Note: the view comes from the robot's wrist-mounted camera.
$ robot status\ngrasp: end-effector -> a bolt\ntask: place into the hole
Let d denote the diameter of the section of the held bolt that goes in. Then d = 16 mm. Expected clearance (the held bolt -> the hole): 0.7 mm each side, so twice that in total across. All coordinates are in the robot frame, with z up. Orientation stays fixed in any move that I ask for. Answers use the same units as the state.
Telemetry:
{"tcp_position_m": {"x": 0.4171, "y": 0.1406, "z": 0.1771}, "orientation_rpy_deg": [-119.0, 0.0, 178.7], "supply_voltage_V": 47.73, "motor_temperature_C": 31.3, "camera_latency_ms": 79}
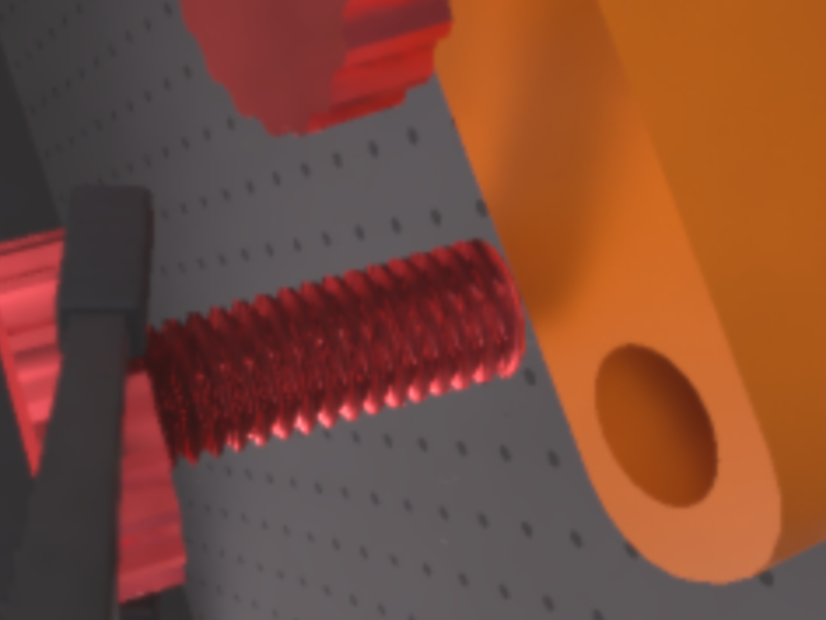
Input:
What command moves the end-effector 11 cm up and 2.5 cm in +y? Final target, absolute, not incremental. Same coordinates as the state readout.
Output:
{"x": 0.4171, "y": 0.1656, "z": 0.2871}
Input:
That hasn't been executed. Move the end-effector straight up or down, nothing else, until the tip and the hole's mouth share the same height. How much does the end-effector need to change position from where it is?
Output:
{"x": 0.0000, "y": 0.0000, "z": -0.0028}
